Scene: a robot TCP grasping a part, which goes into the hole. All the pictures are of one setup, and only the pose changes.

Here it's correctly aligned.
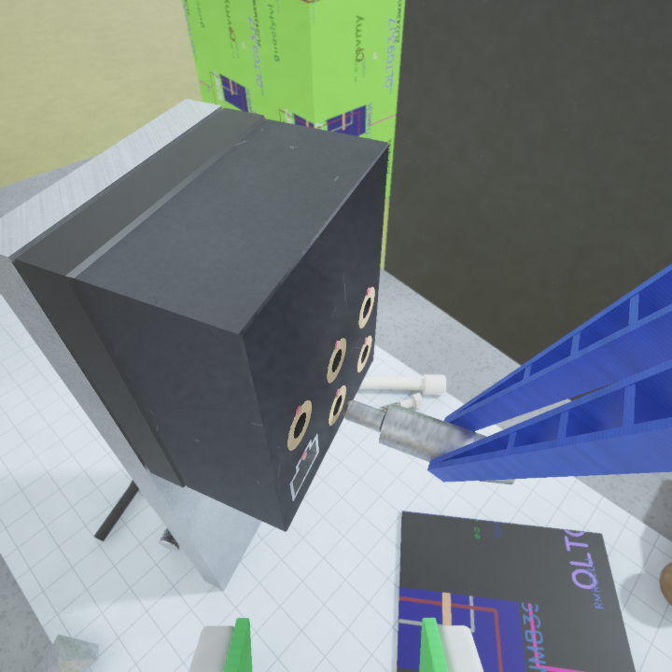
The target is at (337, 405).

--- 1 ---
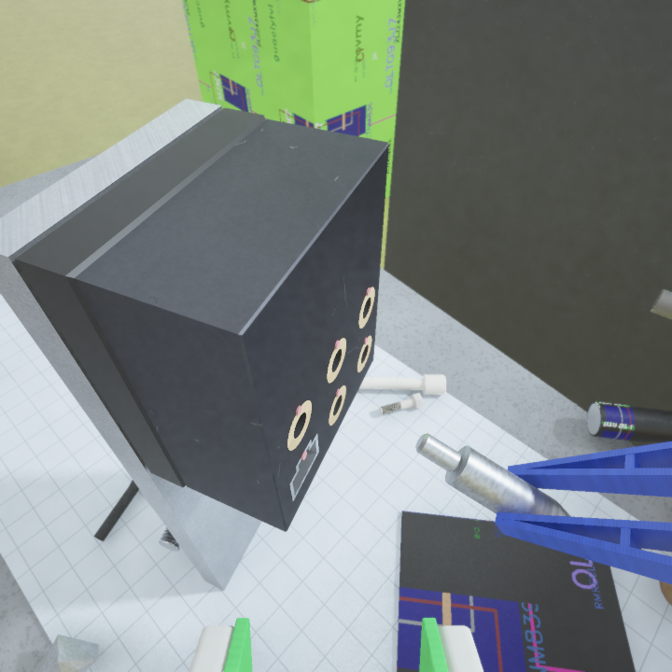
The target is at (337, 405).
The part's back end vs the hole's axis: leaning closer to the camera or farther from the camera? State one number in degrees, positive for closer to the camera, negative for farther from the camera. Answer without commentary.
-18

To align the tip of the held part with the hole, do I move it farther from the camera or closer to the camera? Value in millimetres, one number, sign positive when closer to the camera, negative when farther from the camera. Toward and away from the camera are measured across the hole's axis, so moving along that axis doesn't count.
-0.5

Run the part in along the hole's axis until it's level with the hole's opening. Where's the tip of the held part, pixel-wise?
(335, 410)

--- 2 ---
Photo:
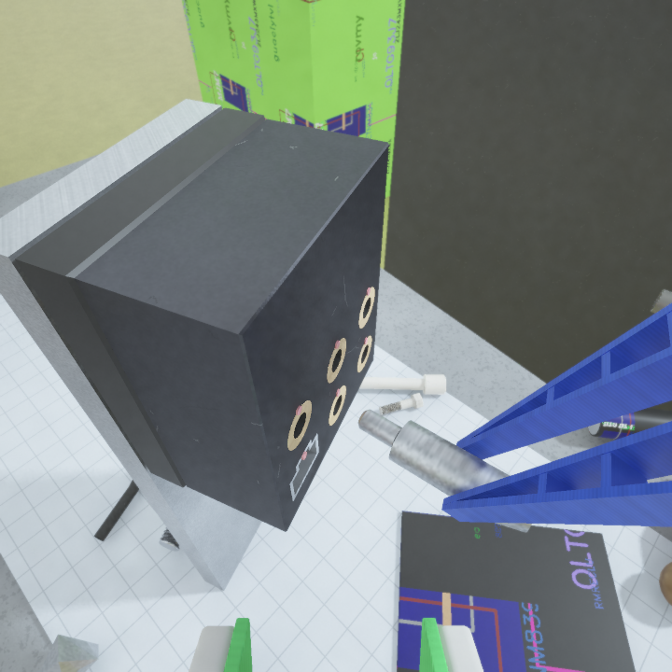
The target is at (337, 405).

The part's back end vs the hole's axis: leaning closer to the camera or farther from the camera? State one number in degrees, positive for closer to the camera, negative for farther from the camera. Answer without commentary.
+7

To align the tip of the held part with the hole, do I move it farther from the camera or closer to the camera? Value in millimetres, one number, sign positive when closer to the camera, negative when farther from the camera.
-4.7

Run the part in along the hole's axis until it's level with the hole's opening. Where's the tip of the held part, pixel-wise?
(332, 406)

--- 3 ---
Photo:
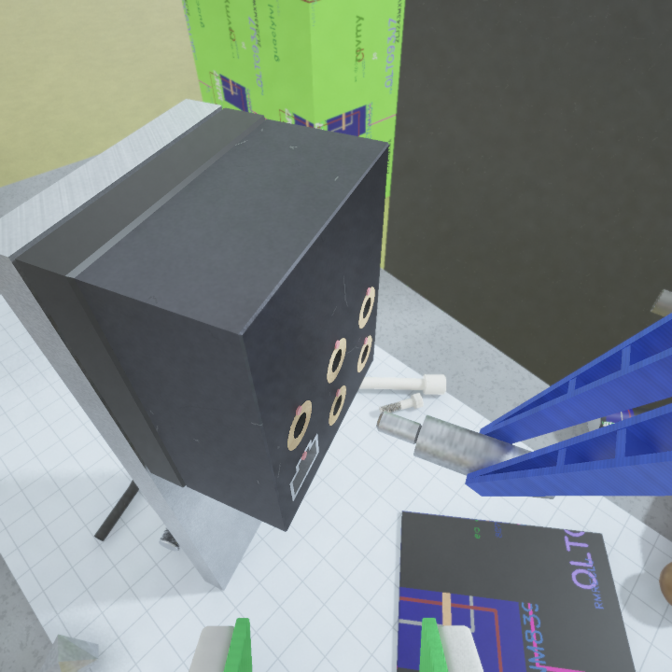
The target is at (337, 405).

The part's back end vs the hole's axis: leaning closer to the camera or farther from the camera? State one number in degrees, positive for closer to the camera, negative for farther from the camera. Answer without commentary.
0

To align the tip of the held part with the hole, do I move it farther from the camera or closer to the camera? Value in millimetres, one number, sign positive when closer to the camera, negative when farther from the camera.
-0.1

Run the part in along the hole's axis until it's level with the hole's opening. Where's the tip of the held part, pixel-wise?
(337, 405)

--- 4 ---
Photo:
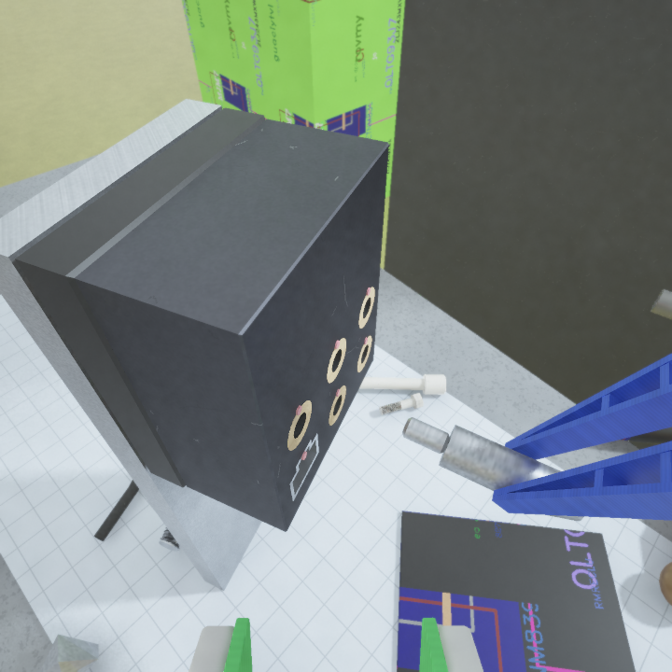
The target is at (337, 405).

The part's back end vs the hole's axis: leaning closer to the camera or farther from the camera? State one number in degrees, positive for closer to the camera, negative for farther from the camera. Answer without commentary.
-3

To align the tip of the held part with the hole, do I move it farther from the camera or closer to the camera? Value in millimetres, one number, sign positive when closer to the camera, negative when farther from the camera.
-1.6

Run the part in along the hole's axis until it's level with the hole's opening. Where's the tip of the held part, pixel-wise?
(337, 401)

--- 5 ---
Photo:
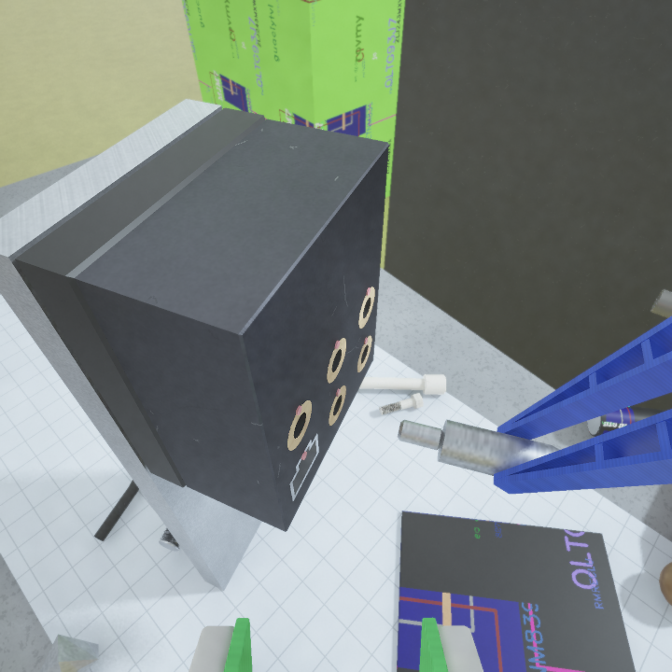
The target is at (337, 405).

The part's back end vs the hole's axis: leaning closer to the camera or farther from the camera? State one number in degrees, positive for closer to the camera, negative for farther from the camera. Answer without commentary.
-6

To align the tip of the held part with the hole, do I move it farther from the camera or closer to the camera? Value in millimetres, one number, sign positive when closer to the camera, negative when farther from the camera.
+1.0

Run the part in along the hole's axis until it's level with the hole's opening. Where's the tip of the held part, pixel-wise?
(337, 407)

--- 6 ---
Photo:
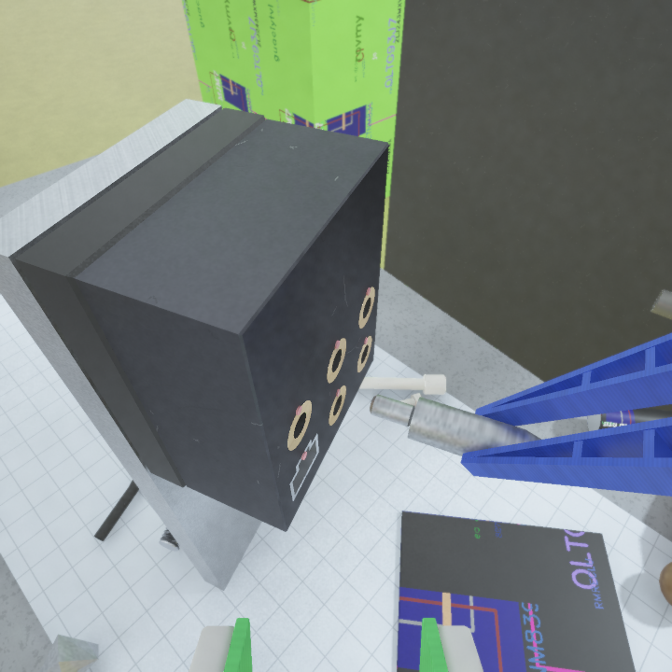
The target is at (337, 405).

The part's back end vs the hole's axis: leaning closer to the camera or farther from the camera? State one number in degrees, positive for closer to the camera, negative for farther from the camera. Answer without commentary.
-1

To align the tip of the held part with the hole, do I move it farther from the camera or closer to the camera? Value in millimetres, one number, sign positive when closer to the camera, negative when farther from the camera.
-2.2

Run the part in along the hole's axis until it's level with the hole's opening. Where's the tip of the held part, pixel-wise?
(340, 392)

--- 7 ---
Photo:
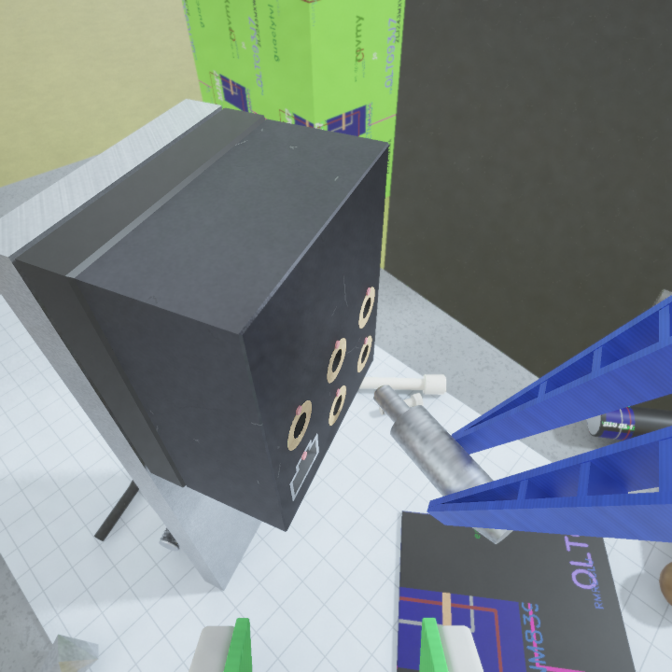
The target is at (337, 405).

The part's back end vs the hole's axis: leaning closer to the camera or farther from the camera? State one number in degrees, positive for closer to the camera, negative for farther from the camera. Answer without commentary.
+19

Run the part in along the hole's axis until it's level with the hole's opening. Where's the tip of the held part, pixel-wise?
(346, 379)
